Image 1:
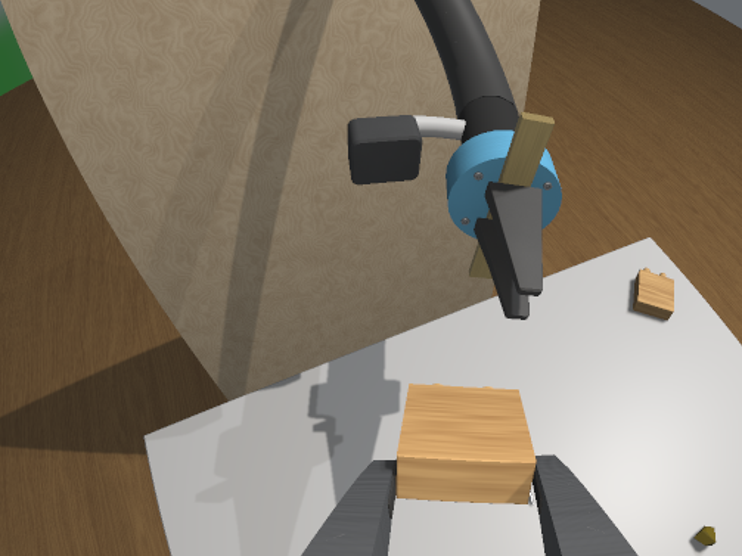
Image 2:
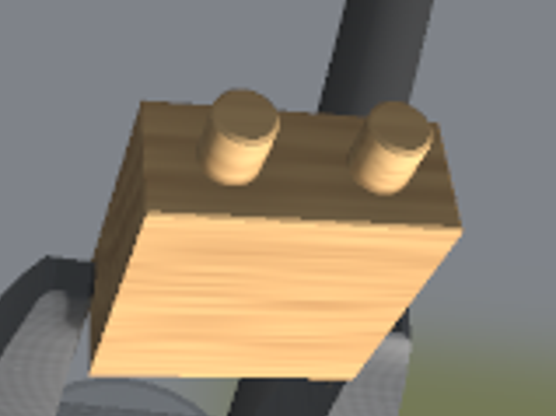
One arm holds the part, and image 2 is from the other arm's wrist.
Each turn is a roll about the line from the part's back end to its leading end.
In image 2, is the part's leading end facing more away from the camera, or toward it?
toward
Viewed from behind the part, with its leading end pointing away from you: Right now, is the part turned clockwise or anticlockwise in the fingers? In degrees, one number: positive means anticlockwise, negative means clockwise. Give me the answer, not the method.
-6
